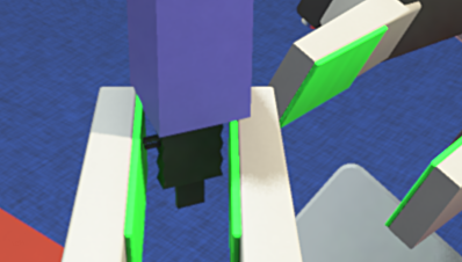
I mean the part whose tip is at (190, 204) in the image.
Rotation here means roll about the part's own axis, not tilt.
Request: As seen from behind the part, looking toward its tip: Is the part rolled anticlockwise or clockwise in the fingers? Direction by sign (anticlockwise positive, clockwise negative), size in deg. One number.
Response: 21
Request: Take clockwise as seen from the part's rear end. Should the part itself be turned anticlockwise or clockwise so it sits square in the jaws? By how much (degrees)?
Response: 21 deg clockwise
